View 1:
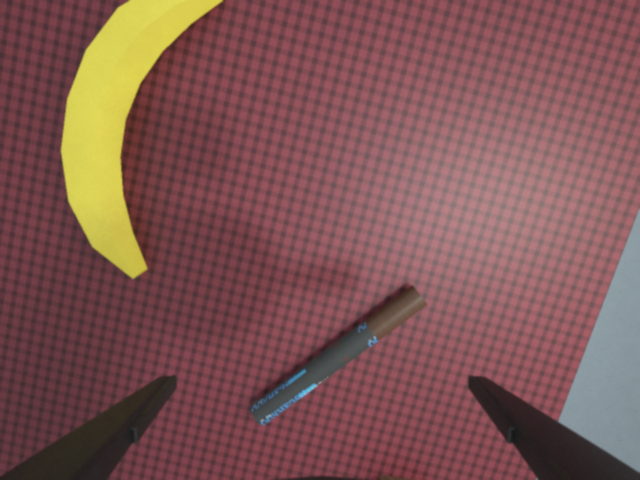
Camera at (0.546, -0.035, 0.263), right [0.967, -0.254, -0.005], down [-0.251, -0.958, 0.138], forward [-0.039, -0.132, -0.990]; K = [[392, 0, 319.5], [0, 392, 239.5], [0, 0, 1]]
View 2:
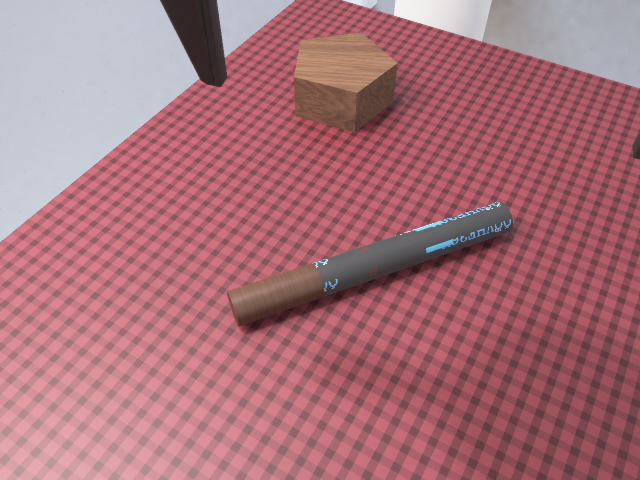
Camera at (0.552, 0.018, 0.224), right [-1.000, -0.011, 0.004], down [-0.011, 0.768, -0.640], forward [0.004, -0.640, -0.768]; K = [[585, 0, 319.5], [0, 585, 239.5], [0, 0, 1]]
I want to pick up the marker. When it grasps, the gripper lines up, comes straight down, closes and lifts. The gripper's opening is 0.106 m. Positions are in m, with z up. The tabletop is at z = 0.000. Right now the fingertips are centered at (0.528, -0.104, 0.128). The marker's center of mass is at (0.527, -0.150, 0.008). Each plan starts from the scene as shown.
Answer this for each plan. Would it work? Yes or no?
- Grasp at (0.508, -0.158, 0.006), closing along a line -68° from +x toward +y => Yes
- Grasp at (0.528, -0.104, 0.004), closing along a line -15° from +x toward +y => No
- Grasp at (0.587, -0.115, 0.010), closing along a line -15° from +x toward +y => No
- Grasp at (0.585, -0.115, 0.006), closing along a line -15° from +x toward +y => No
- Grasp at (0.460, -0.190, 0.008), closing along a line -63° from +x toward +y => No
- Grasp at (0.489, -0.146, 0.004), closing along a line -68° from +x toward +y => Yes
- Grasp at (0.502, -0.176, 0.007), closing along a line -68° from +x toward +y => Yes
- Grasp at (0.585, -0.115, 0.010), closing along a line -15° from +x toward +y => No
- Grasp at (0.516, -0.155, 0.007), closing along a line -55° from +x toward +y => Yes
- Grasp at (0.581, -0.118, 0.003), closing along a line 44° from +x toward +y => No
